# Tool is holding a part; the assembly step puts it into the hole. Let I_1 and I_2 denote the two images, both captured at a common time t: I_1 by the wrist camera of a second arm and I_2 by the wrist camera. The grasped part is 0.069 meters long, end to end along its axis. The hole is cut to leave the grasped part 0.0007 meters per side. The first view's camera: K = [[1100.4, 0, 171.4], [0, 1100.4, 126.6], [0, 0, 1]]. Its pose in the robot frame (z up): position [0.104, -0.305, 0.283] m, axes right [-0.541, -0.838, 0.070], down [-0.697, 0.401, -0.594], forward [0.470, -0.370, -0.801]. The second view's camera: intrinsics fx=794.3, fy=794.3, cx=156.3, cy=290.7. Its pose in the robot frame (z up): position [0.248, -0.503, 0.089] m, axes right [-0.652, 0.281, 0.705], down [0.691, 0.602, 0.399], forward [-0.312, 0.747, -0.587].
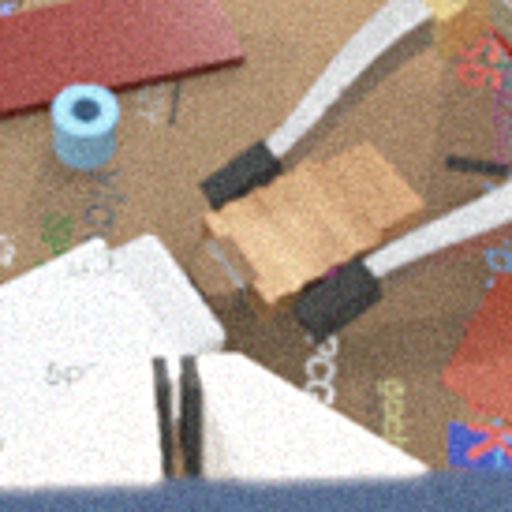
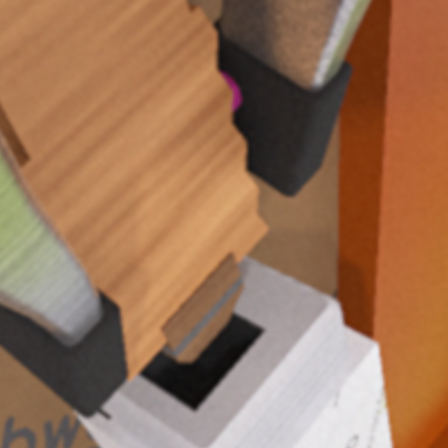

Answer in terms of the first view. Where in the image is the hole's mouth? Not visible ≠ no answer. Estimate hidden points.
[178, 298]
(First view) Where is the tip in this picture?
[195, 290]
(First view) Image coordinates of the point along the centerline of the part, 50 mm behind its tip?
[341, 210]
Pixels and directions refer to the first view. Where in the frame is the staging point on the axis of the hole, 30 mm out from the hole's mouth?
[269, 249]
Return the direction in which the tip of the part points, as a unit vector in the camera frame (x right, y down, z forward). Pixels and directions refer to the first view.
[-0.84, 0.40, -0.37]
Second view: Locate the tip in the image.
[194, 333]
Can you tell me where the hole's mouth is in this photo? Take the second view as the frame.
[198, 350]
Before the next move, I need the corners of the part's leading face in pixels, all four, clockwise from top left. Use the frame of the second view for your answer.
[197, 305], [227, 322], [192, 361], [162, 343]
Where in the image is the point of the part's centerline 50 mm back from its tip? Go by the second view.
[87, 85]
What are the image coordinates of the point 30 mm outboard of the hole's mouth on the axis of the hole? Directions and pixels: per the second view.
[146, 231]
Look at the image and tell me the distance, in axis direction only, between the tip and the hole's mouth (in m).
0.0051 m
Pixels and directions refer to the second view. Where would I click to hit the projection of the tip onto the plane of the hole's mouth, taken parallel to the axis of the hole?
[202, 350]
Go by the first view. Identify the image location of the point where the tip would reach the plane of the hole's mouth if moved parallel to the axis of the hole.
[179, 298]
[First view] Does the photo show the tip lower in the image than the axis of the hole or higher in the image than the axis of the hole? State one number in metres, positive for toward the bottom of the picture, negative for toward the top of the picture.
0.0001
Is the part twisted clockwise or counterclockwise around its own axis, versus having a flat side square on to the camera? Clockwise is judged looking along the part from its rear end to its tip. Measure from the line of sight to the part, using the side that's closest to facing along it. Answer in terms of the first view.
Clockwise
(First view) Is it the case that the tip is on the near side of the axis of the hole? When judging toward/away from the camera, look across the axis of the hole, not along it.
Yes
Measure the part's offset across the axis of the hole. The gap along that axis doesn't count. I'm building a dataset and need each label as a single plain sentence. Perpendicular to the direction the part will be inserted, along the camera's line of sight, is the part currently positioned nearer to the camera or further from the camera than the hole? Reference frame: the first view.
It is positioned nearer to the camera.
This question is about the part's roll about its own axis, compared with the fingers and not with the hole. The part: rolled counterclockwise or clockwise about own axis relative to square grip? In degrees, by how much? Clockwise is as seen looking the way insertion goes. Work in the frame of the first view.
0°
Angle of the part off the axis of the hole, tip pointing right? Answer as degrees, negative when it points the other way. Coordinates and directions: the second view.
0
